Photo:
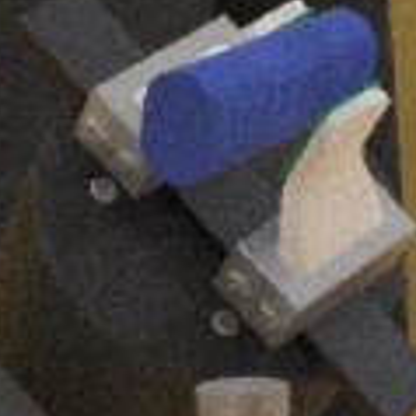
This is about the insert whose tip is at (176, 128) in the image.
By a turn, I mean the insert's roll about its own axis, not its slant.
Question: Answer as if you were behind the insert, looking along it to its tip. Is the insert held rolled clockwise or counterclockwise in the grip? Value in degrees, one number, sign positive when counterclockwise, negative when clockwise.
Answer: -30
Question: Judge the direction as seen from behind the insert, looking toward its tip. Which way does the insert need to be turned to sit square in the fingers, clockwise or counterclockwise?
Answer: counterclockwise
